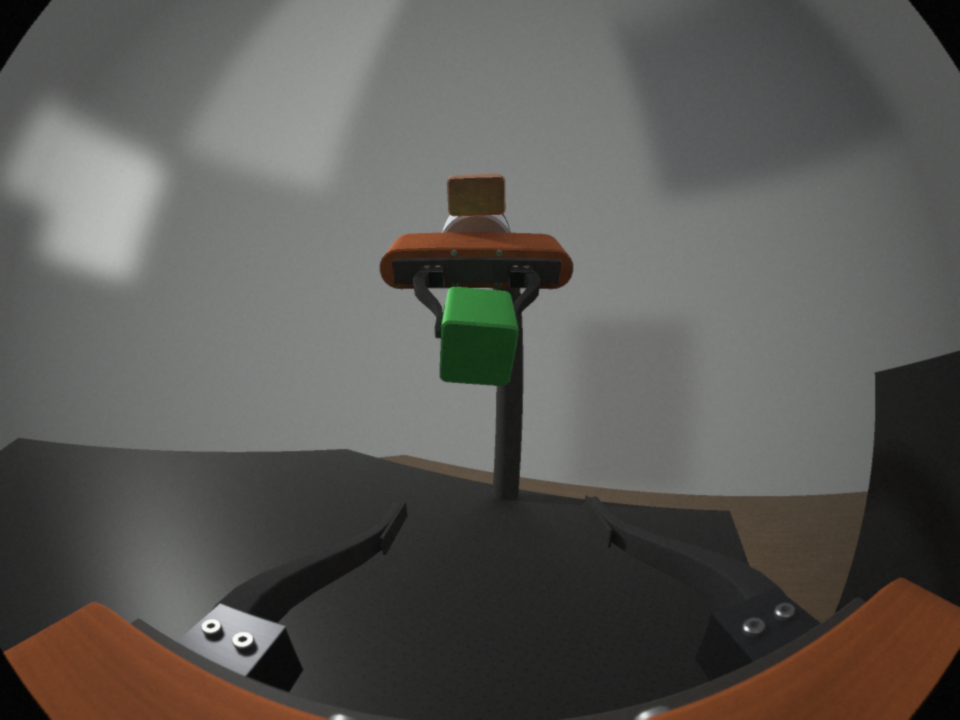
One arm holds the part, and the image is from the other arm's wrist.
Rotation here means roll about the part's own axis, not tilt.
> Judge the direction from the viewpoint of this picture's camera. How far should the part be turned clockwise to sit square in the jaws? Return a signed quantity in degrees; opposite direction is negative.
-5.4
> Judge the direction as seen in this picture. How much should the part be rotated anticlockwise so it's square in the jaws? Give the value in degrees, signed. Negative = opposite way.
5.4
